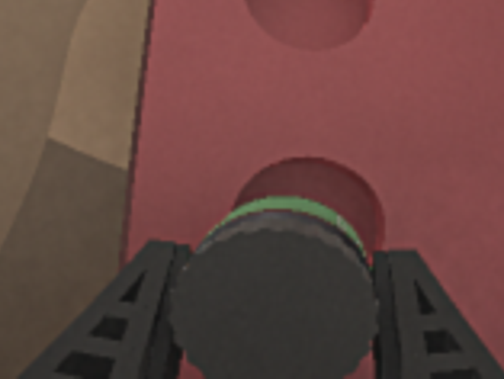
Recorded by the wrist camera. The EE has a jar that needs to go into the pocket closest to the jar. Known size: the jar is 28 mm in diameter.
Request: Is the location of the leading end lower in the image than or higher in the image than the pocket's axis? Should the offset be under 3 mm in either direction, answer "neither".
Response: lower

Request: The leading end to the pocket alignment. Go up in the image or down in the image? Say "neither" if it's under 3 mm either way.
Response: up

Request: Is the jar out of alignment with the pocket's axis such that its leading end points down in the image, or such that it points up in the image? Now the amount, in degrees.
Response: up, 13.1 degrees

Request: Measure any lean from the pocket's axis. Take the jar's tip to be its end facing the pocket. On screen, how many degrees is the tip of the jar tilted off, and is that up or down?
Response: 13.1°, up

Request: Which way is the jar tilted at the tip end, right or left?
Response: Right

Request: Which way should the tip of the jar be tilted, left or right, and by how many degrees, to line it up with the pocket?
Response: Left, 12.0 degrees
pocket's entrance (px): (309, 225)
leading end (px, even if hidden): (285, 262)
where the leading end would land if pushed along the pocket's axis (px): (273, 264)
